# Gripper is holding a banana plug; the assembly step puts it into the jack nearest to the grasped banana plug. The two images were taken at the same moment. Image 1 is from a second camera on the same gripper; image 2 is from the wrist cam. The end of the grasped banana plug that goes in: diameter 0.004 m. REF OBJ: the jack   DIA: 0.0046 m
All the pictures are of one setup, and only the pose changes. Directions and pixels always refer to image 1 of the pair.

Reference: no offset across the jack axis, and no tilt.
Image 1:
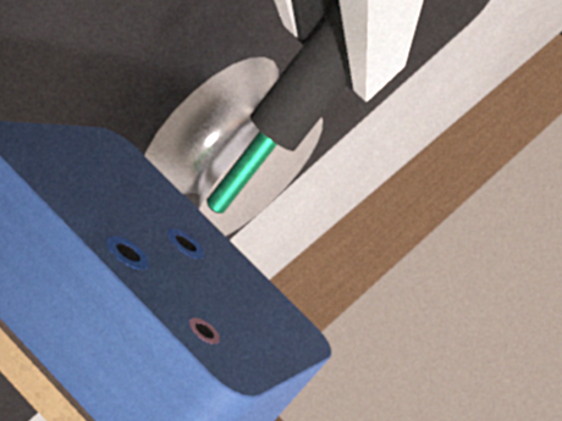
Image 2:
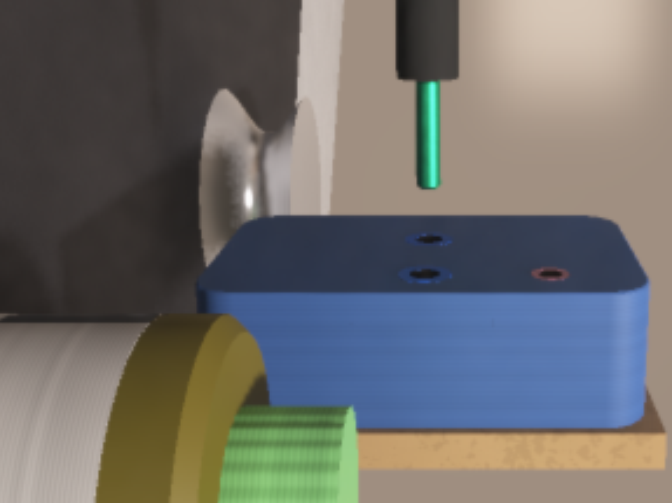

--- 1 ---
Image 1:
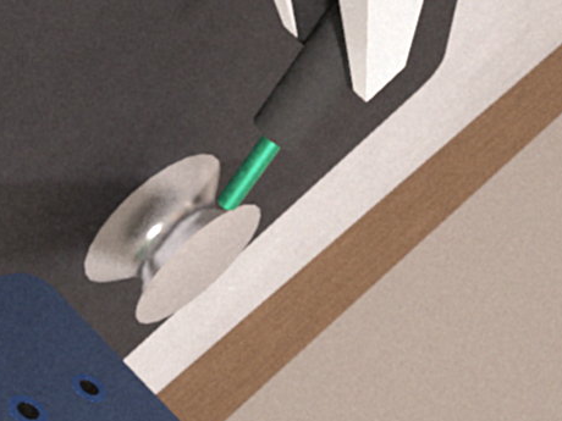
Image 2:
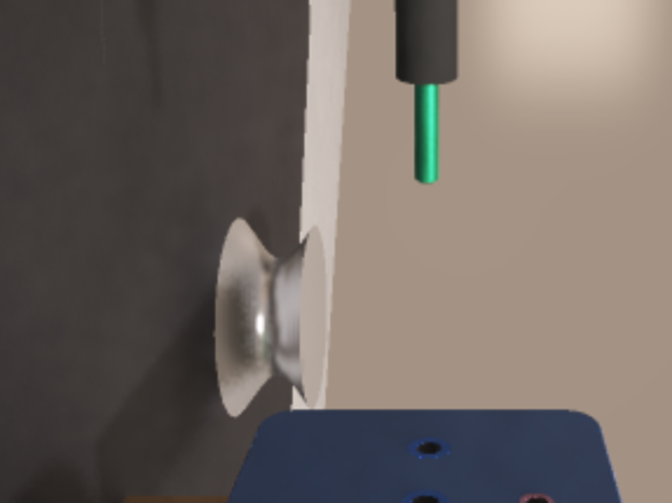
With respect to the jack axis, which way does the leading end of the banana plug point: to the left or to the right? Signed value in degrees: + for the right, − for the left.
2

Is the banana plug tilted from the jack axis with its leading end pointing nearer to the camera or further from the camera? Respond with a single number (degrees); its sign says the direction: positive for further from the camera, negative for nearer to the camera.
7

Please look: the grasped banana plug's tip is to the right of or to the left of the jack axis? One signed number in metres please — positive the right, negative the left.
-0.0010
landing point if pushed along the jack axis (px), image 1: [79, 391]
